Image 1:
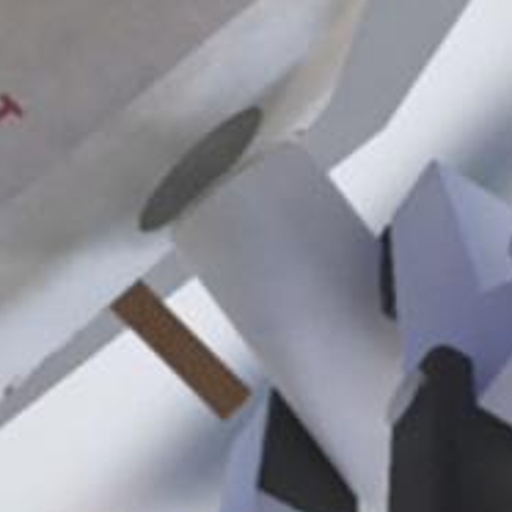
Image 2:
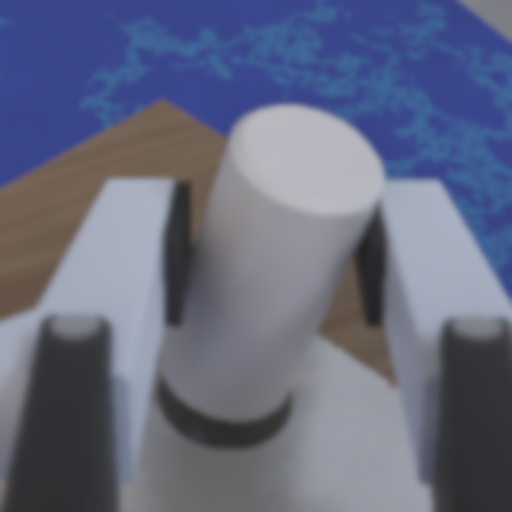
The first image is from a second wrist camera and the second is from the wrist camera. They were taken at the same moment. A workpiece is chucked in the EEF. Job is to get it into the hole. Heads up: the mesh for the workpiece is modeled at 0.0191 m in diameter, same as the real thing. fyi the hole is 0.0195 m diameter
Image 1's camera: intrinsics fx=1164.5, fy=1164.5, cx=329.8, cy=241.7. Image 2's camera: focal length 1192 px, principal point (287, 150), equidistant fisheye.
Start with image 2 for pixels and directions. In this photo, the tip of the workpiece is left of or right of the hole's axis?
left
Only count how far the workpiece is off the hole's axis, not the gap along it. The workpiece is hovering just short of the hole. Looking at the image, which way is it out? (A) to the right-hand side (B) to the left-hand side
B
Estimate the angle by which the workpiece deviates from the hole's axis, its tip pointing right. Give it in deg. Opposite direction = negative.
-9
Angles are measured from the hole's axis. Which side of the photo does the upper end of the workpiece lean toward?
The right.
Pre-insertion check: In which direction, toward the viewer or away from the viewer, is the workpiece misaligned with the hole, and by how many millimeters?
Away from the viewer, 1.6 mm
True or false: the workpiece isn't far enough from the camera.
False
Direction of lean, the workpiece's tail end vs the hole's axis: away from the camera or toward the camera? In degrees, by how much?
toward, 1°
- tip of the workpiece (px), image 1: (233, 186)
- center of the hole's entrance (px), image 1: (201, 170)
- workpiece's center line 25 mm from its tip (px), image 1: (364, 362)
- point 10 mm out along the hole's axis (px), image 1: (264, 230)
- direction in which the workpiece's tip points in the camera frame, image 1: [-0.60, -0.79, 0.11]
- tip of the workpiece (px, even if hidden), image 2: (223, 371)
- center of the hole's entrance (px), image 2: (225, 396)
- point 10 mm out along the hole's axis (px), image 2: (232, 349)
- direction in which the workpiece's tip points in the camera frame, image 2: [-0.28, 0.75, 0.60]
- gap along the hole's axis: 3.6 mm
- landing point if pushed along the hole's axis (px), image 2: (221, 387)
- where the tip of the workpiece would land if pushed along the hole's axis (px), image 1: (211, 165)
